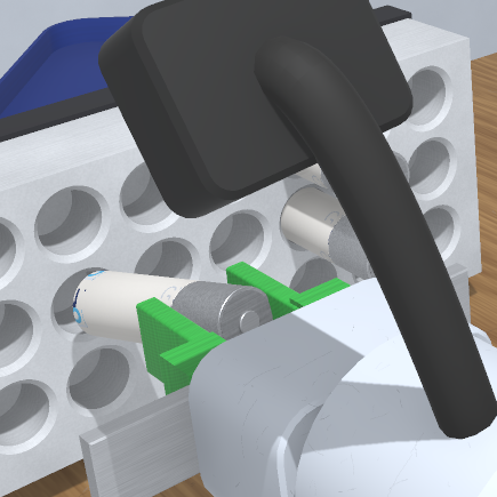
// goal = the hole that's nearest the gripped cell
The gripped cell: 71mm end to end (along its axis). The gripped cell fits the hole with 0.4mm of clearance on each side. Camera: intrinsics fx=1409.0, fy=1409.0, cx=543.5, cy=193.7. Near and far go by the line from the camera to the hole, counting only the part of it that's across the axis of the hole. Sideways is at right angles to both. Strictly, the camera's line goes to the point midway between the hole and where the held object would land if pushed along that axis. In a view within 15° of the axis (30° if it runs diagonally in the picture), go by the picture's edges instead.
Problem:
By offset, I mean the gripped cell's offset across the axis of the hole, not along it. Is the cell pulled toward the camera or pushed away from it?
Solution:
pulled

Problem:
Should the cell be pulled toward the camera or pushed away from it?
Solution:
pushed

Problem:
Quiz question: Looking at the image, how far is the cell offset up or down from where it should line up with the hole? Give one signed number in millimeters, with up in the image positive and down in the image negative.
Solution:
+3 mm

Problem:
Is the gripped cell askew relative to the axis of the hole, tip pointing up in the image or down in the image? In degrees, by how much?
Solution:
16° down

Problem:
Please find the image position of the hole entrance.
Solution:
[88, 305]

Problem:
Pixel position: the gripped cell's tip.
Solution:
[100, 303]

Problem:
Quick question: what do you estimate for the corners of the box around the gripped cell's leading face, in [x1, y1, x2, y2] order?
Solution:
[72, 270, 128, 336]

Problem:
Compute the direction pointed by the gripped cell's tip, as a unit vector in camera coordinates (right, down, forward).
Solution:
[-0.79, -0.03, 0.61]

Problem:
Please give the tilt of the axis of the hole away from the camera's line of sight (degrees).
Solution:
35

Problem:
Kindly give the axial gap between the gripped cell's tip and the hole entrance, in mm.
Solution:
9

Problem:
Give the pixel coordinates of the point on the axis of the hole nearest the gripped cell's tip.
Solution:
[102, 315]

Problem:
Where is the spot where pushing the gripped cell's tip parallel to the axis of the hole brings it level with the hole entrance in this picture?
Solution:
[86, 293]

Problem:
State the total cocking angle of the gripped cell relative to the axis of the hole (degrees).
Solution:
16
